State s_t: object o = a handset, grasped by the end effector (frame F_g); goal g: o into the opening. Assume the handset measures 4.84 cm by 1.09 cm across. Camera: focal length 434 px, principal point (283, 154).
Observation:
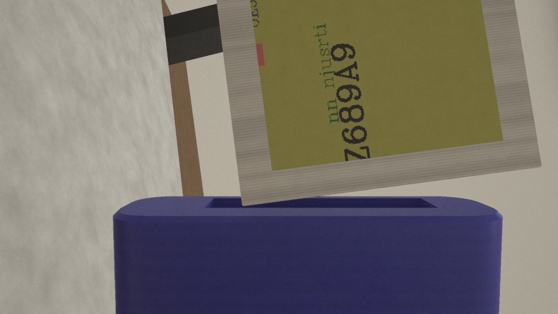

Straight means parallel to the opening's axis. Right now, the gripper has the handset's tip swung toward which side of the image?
Right
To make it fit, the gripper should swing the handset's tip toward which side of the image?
Left
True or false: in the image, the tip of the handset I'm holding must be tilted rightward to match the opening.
False
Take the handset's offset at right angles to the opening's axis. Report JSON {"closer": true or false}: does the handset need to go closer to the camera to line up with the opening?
{"closer": false}
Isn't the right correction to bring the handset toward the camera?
No
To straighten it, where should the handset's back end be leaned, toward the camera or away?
It should be leaned toward the camera.
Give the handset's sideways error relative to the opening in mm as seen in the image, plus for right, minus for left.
+12.5 mm
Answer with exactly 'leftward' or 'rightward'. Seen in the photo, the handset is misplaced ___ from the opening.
rightward
